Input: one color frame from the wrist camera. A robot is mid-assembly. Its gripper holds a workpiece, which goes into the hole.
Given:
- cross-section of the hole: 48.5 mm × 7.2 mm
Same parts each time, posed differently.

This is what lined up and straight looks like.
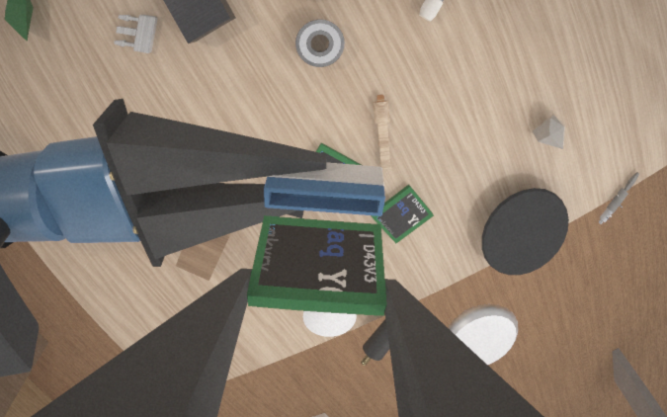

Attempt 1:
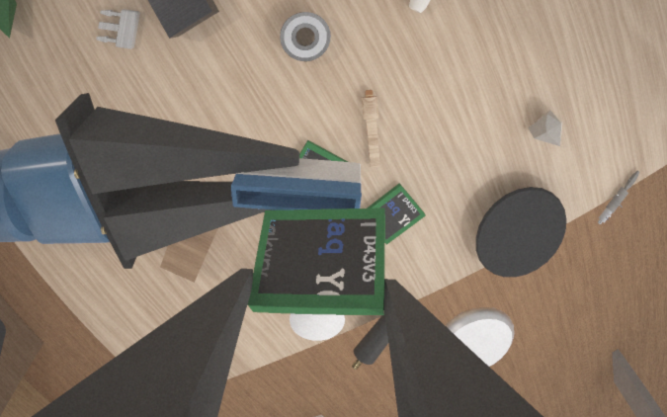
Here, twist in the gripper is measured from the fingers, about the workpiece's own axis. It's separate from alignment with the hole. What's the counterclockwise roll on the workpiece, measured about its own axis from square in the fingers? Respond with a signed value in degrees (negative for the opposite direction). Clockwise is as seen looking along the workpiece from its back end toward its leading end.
+11.2
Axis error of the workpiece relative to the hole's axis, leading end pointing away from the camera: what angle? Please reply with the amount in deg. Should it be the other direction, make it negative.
-14.8
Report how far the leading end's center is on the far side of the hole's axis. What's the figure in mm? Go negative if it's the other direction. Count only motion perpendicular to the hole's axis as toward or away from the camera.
0

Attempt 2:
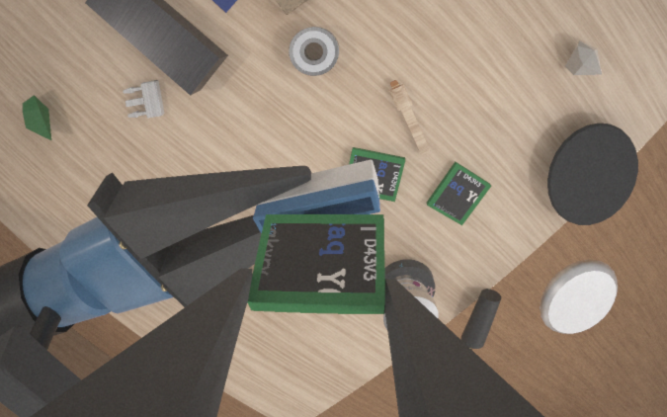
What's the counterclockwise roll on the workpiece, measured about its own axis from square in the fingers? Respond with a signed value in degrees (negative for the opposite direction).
+8.0
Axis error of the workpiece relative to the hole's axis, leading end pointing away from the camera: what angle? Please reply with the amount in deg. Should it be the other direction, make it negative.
-7.1
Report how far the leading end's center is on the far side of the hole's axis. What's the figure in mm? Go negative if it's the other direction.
-1

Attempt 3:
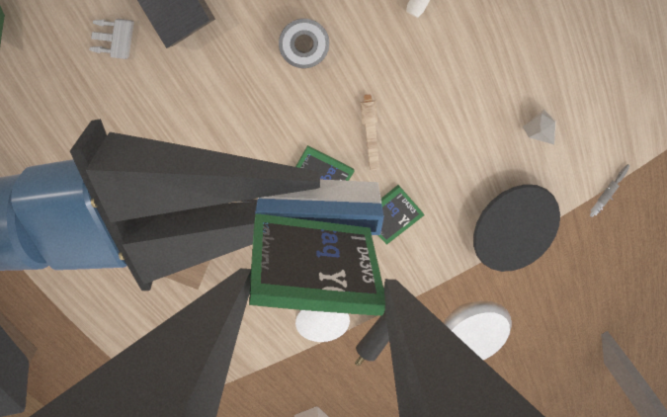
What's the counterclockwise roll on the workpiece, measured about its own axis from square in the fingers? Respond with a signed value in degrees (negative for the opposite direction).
-9.4
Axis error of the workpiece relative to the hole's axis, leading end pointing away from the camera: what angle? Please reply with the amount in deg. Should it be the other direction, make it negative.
+2.7
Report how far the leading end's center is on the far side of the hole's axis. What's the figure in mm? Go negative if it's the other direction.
0
